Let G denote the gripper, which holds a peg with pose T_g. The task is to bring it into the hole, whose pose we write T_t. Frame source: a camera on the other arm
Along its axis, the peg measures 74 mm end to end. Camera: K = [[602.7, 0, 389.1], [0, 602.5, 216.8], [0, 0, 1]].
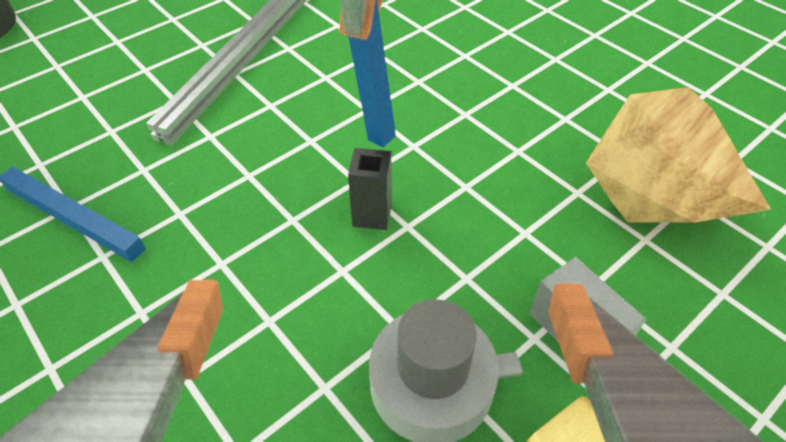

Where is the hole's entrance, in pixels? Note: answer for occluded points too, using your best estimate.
[370, 162]
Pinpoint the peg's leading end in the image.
[382, 138]
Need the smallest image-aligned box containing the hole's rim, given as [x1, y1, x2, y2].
[357, 154, 382, 171]
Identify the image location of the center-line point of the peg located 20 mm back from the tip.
[374, 94]
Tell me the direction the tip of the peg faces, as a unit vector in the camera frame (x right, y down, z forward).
[0.11, 0.64, 0.76]
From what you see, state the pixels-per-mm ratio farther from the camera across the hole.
1.9
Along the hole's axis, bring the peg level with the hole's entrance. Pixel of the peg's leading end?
[382, 146]
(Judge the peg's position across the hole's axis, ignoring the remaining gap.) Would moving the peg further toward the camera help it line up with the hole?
Yes
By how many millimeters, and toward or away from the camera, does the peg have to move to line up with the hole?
8.1 mm toward the camera.
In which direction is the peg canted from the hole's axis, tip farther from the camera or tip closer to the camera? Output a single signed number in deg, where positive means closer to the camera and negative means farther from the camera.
0.9
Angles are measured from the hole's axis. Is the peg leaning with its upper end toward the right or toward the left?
Its upper end is leaning toward the left.
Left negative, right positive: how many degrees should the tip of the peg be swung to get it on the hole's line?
-6.1°
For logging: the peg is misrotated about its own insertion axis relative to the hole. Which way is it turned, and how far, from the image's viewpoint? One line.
clockwise 31.4 degrees
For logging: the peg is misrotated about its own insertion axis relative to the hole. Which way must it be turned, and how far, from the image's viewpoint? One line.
counterclockwise 31.4 degrees
